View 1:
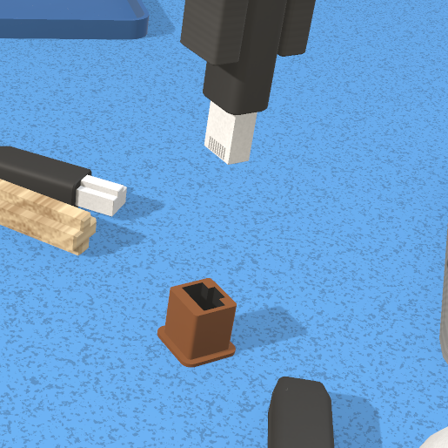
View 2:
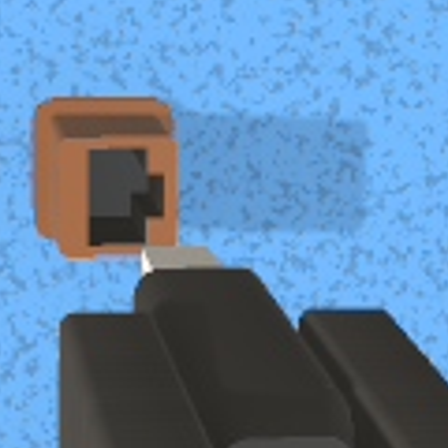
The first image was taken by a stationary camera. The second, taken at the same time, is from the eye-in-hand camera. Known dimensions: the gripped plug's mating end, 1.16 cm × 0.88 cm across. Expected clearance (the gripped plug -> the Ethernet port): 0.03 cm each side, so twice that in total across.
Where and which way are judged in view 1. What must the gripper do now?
It's lined up and straight, so slide it straight in.
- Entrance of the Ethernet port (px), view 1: (203, 296)
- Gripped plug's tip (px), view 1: (226, 153)
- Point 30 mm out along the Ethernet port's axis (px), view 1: (217, 207)
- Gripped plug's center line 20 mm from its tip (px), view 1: (237, 83)
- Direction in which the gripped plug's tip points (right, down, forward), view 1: [-0.07, 0.84, 0.53]
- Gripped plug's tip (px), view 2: (173, 302)
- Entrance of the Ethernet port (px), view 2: (117, 197)
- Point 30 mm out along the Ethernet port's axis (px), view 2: (150, 259)
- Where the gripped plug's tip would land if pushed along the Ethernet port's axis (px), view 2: (117, 197)
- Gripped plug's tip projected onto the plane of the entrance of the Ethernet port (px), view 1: (203, 296)
